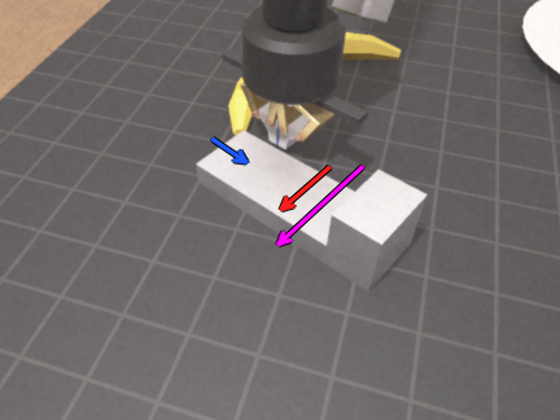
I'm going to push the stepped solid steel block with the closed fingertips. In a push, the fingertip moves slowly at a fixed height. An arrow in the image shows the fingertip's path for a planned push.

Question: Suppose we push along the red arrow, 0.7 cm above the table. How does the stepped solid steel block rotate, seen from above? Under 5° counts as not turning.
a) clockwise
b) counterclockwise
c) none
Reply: b
